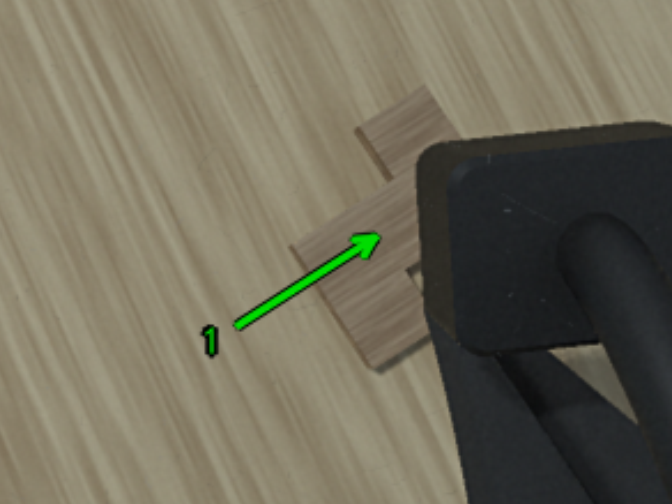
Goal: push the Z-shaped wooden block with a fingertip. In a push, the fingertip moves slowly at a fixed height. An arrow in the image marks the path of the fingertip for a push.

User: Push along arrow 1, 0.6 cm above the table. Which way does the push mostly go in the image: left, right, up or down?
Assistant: right

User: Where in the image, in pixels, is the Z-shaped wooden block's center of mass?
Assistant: (395, 225)

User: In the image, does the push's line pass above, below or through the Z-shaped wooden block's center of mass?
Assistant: Through it

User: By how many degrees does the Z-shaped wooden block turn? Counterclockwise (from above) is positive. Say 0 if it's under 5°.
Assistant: 0
